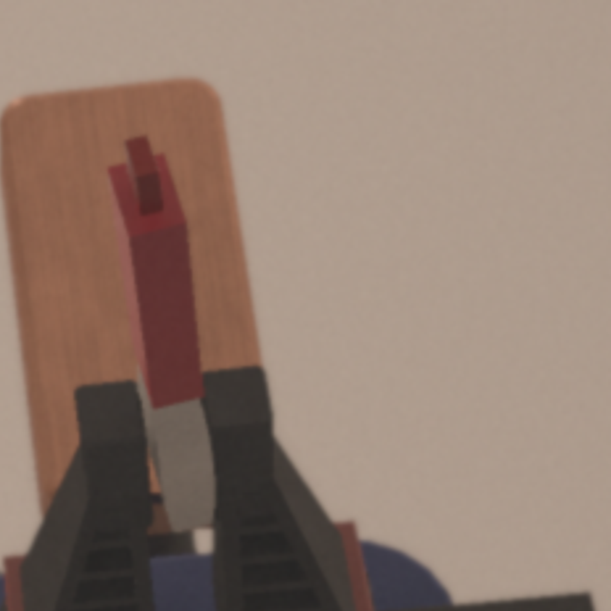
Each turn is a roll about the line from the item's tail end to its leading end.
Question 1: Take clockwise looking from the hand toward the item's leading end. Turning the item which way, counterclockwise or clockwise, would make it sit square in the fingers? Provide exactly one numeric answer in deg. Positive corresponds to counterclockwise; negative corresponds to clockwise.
8
